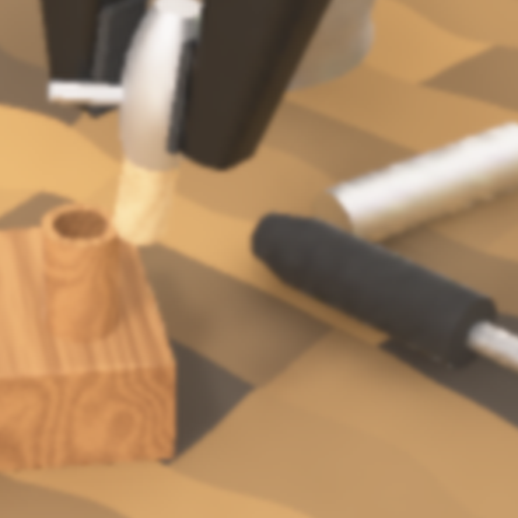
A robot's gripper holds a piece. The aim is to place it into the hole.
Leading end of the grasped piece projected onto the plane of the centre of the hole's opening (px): [137, 298]
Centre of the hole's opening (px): [80, 224]
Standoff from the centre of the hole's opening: 10 mm
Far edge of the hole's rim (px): [80, 209]
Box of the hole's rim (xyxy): [52, 209, 108, 240]

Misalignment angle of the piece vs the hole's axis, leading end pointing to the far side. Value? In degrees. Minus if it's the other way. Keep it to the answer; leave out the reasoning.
-1.9

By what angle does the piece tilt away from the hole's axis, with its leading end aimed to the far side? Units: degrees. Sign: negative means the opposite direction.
-1.9

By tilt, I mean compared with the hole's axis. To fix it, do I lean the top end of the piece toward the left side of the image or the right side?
Left side

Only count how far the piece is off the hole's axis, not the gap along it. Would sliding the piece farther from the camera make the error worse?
No

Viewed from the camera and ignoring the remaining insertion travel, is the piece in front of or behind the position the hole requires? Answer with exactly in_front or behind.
in_front
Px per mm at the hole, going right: 7.9
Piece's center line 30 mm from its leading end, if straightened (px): [140, 16]
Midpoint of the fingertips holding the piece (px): [149, 126]
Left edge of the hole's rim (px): [52, 224]
